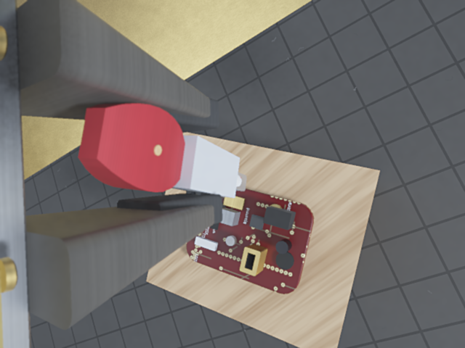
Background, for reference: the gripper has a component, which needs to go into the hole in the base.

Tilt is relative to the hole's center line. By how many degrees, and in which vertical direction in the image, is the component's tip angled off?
5° down

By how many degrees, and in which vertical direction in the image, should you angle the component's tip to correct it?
5° up

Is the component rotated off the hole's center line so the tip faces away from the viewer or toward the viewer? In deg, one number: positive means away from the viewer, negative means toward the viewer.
2

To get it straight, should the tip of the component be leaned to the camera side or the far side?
Lean it 2° to the camera side.

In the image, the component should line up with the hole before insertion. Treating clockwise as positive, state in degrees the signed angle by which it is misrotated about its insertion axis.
-8°

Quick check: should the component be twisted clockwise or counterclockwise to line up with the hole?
clockwise

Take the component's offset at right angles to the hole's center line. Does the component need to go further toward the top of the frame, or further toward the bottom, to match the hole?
Further toward the bottom

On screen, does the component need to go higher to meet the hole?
No

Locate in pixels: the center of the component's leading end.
[243, 183]

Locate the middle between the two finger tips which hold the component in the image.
[198, 162]

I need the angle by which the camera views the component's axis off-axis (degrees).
21°

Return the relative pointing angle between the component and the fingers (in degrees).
17°

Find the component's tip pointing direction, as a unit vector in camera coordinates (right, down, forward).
[0.38, 0.15, 0.91]

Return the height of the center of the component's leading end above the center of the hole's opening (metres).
0.0003 m

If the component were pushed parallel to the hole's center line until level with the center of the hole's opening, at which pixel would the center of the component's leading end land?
[244, 183]

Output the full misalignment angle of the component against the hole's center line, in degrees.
5°
